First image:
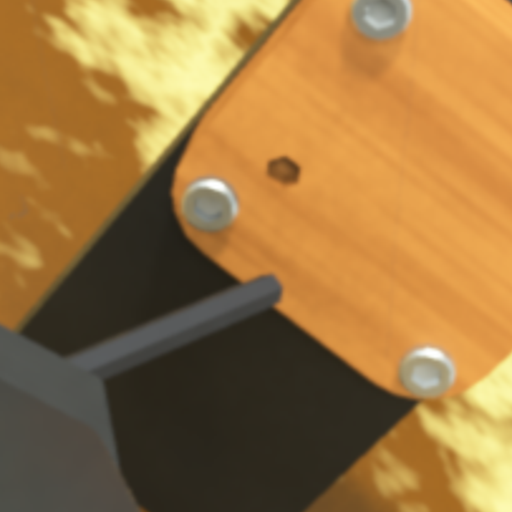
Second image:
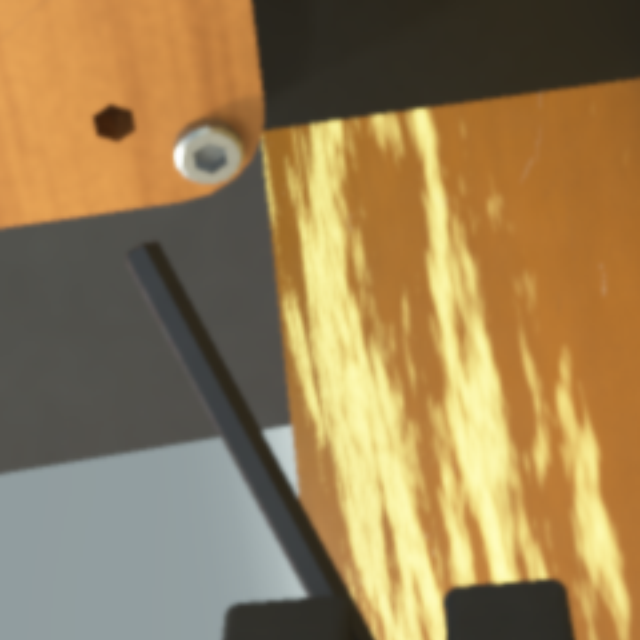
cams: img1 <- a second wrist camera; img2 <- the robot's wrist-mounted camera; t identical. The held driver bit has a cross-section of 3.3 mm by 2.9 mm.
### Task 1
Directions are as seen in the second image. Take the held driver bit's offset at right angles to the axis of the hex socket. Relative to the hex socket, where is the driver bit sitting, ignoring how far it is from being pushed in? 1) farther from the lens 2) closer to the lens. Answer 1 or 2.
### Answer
2

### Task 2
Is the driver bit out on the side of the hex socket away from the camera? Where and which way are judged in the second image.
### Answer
No

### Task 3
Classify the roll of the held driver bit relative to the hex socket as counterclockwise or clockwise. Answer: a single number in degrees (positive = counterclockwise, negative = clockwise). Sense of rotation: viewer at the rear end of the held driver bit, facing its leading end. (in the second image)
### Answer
0

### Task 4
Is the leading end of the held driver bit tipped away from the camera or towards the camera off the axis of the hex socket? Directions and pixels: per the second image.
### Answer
Towards
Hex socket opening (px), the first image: (283, 172)
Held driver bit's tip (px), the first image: (272, 288)
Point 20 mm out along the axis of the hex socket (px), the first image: (254, 258)
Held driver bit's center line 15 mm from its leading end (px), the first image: (161, 335)
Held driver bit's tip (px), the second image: (141, 250)
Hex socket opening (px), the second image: (114, 123)
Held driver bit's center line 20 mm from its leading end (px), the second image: (257, 464)
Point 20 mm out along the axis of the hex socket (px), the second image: (141, 261)
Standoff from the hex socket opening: 22.3 mm
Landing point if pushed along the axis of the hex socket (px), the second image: (110, 95)
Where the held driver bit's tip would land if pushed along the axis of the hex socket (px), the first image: (303, 189)
